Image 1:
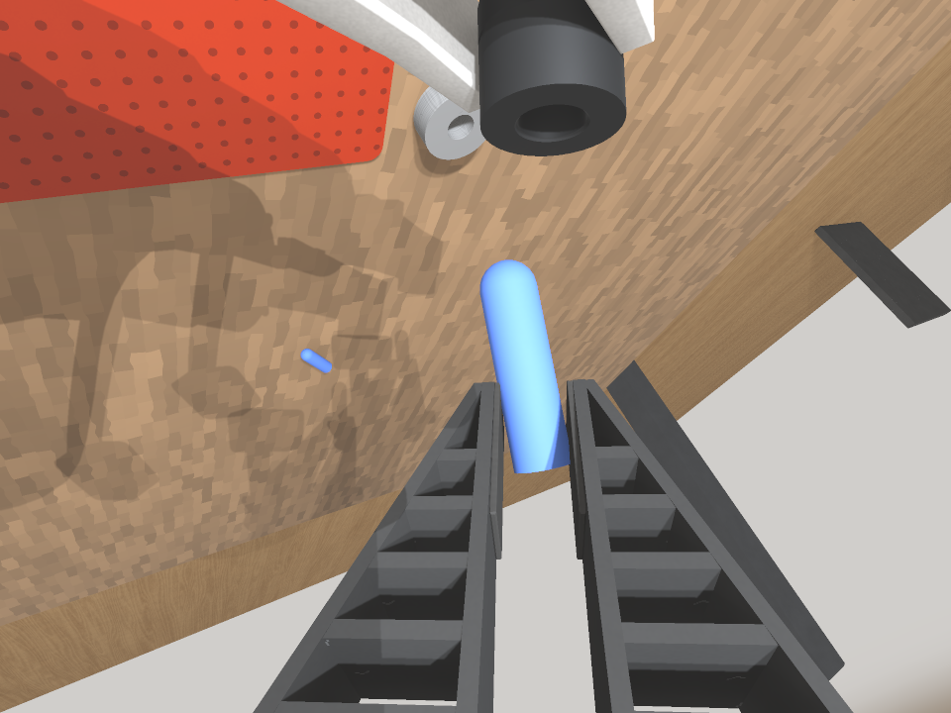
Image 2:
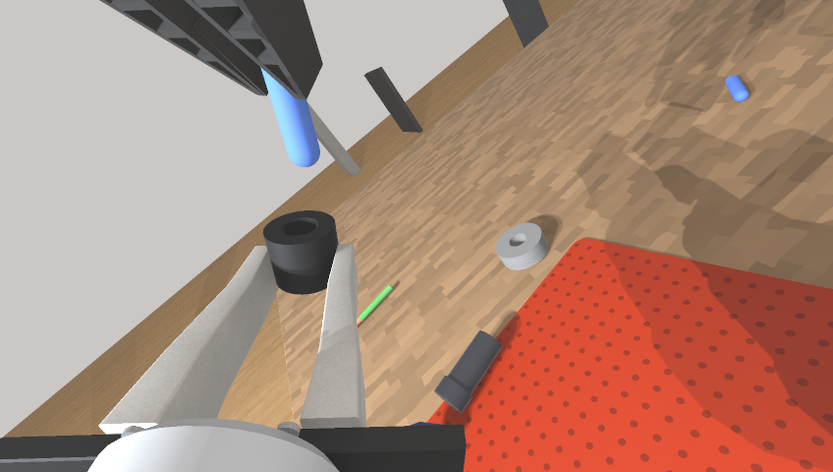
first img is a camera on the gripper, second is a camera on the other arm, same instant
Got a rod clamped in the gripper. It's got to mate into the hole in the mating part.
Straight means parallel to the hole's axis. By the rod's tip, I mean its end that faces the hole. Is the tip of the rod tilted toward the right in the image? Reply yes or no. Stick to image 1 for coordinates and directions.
no
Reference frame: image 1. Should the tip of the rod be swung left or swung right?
It should be swung right.
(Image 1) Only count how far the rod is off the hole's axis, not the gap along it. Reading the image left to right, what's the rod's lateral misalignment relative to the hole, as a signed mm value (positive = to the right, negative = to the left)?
-10.4 mm
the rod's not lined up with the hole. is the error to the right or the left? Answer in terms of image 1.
to the left
